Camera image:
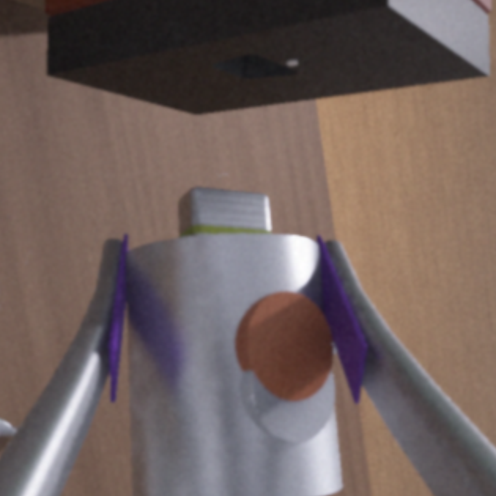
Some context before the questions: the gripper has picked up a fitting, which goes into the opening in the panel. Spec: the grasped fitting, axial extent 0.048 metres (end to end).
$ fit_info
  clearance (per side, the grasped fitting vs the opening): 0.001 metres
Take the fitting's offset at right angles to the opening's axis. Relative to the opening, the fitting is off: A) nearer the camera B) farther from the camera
A
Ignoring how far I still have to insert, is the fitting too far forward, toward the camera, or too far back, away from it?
It's too far forward.
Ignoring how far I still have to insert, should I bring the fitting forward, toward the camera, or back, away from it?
I should bring it back.
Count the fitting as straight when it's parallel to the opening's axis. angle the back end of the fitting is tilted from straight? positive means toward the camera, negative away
+10.0°
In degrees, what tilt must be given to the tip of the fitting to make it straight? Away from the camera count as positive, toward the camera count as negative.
-10.0°
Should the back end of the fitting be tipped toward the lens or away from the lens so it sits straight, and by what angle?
Away from the lens, 10.0°
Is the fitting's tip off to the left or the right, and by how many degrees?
The left, 4.3°
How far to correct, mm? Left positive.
-6 mm
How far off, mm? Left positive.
6 mm
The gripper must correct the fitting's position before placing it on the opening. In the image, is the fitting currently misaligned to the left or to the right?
To the left
